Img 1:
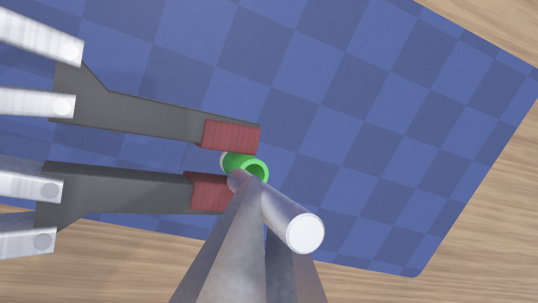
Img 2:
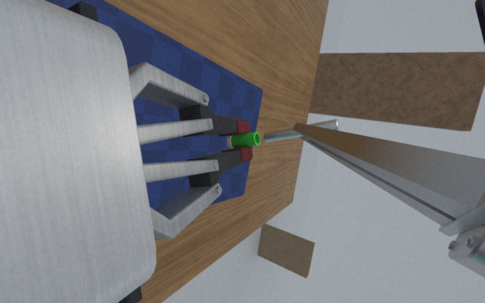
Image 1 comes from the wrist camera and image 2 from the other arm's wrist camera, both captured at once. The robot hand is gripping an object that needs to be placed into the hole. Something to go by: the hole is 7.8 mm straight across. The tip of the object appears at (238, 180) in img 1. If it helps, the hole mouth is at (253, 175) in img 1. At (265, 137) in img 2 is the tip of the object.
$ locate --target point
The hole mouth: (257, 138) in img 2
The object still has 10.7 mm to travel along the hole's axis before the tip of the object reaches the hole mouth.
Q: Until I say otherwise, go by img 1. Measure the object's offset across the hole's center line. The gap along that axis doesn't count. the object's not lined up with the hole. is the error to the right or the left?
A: to the left
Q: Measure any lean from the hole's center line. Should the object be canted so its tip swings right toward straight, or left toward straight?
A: Left
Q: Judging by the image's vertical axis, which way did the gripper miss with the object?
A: Up
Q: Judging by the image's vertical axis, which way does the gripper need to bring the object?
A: Down
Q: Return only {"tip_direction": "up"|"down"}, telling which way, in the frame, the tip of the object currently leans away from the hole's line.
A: {"tip_direction": "down"}
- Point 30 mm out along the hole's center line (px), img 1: (289, 200)
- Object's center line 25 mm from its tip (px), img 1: (262, 199)
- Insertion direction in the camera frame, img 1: [-0.35, -0.16, 0.92]
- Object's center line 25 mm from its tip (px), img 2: (297, 131)
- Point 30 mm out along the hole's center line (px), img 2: (294, 133)
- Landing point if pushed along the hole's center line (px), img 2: (252, 139)
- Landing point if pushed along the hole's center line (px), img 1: (229, 172)
